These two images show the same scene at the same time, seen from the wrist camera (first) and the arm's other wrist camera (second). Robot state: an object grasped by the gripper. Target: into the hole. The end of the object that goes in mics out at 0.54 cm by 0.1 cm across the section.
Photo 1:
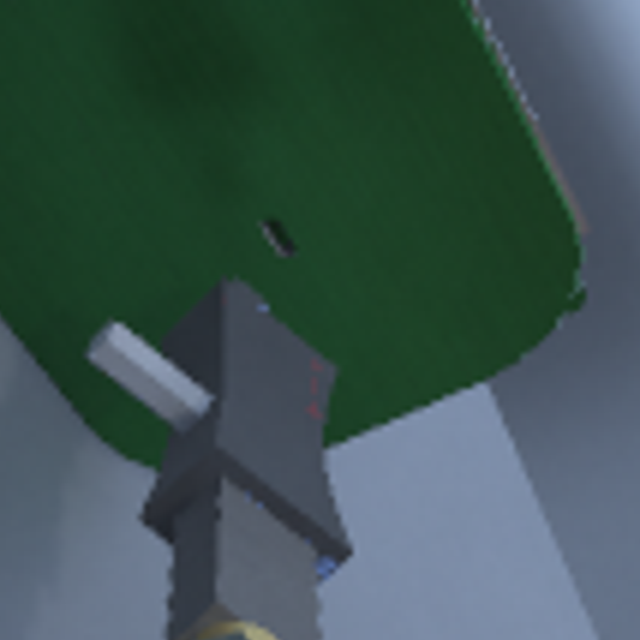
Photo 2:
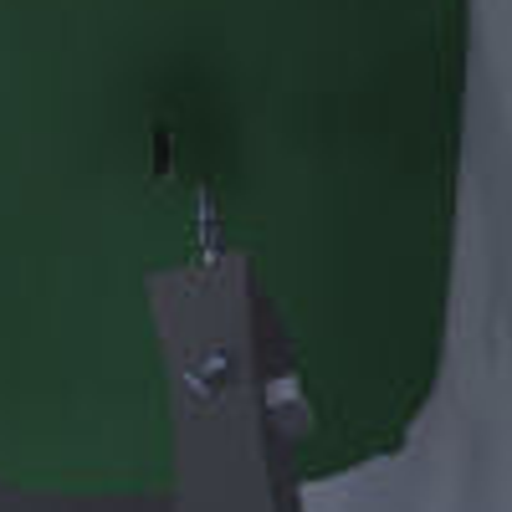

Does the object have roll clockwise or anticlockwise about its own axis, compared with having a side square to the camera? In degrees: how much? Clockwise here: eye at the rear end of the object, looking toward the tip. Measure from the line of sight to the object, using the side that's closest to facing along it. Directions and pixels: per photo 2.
Hard to tell from this view: probably between 8° clockwise and 20° anticlockwise. A closer look or another angle would help.

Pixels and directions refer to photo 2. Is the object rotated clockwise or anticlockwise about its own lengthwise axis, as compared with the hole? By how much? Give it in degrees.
Unclear from this view: somewhere between 1° clockwise and 27° anticlockwise. I'd look again from closer, or from another side.

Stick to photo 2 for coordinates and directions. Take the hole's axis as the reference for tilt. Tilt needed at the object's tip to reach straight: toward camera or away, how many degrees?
Away, 18°
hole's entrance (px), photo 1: (279, 237)
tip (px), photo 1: (249, 291)
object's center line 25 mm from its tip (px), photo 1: (247, 395)
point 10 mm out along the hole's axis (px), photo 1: (293, 293)
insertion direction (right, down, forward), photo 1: [-0.05, -0.58, 0.81]
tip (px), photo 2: (209, 197)
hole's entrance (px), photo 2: (162, 153)
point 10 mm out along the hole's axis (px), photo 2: (167, 193)
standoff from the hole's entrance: 8.3 mm
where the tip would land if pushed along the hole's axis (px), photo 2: (203, 164)
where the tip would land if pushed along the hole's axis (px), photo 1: (238, 245)
